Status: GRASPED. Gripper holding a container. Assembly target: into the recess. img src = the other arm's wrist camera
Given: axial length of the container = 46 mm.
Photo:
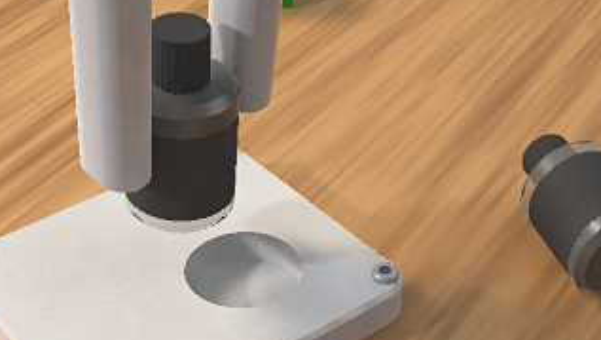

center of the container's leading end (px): [179, 203]
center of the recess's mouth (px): [243, 268]
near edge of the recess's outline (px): [247, 307]
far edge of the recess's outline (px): [239, 232]
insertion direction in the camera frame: [0.02, 0.70, 0.71]
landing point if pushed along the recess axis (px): [184, 248]
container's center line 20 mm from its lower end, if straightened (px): [172, 131]
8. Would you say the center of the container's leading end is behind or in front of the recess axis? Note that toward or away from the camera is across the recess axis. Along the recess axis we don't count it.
behind
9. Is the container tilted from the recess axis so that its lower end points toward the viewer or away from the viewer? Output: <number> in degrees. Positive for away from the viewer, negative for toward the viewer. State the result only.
1
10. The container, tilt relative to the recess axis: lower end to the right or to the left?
left
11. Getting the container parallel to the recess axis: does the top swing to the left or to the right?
left
